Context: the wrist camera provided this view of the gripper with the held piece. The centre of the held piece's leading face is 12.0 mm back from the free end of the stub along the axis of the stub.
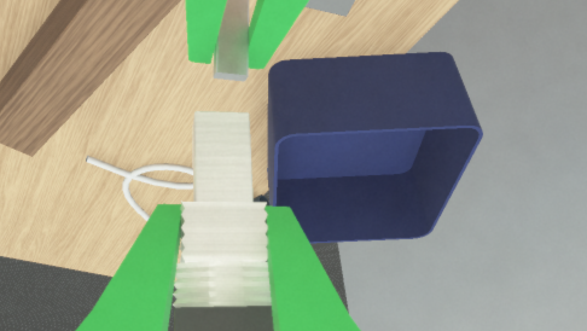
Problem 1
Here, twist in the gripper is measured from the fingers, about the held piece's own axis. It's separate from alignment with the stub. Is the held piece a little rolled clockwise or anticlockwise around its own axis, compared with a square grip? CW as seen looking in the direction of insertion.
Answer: Clockwise
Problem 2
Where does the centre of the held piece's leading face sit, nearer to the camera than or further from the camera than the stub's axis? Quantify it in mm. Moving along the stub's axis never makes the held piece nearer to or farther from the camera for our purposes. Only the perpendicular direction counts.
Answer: 0 mm
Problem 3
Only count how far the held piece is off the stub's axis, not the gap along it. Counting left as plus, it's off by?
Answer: 2 mm
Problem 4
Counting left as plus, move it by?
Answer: -2 mm
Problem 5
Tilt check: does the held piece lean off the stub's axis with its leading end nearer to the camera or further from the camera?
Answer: Further
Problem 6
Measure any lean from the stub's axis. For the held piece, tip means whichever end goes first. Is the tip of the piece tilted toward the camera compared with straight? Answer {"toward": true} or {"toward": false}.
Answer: {"toward": false}
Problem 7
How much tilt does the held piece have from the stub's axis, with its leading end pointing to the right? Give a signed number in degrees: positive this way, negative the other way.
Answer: -3
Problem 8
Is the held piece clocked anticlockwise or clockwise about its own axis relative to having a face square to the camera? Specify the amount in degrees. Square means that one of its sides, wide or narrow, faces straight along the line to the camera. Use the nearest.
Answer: Clockwise, 7°
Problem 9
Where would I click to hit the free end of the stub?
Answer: (230, 76)
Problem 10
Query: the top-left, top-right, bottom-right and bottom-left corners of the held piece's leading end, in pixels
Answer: (194, 110), (249, 111), (244, 127), (192, 126)
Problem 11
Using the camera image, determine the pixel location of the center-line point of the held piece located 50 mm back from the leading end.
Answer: (225, 310)
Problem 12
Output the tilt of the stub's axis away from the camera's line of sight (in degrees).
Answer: 67°
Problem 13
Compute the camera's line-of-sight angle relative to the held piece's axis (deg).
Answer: 64°
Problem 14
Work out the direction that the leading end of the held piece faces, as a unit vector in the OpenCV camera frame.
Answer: [-0.03, -0.95, 0.33]
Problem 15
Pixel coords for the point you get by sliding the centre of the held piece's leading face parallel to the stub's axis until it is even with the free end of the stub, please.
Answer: (221, 77)
